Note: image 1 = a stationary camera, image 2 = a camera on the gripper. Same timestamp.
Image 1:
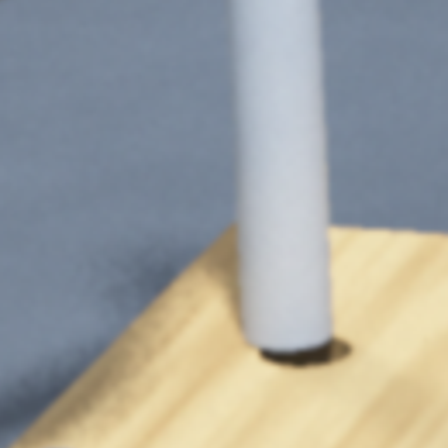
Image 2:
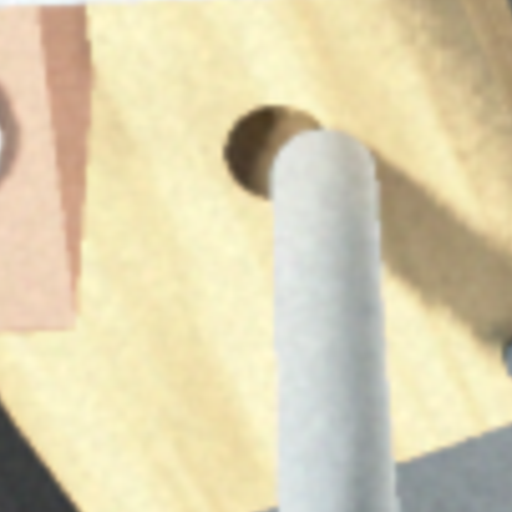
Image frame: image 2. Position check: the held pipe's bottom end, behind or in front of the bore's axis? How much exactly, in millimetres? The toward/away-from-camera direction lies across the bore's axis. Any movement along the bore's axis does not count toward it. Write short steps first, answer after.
Image 2: tip at (323, 175), bore at (278, 153)
Image 1: tip at (288, 333), bore at (305, 350)
Let g be the gap along the axis, d the offset away from image 2's camera, and s the offset to the right in image 2
s ≈ 3.2 mm
In image 2 it looks 1.5 mm out along the axis: 0.52 g + 0.85 d - 0.01 s = 1.5
In image 1 it looks 1.5 mm out along the axis: 0.94 g + 0.26 d + 0.23 s = 1.5
Solving: g = 0.4 mm, d = 1.6 mm
Answer: 1.6 mm behind
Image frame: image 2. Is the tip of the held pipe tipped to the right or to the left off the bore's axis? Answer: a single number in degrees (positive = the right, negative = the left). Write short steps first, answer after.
Tip at (323, 175)
30 mm back along its center line: (334, 435)
If it were straight, that would be at (334, 435)
The difference has a component of 0.0 px to the right
At about 15.7 px/mm, that's 0.0 / 15.7 = 0.0 mm
Its rear end leans asin(0.0 / 30) = 0° that way
Answer: 0
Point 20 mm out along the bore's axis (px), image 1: (294, 114)
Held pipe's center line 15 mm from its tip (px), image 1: (279, 157)
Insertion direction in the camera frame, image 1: [0.05, 0.91, 0.41]
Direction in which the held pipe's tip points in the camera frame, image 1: [0.05, 0.91, 0.41]
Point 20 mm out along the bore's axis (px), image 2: (281, 319)
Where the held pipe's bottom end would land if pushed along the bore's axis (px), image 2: (323, 173)
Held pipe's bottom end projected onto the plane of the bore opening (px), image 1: (288, 337)
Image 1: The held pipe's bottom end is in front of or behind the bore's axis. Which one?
Behind
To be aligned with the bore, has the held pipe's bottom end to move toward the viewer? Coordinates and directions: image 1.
Yes
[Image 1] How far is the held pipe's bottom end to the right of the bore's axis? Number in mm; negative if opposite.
-1.3
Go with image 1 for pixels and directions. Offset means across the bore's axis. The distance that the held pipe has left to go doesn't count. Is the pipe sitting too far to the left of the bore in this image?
Yes
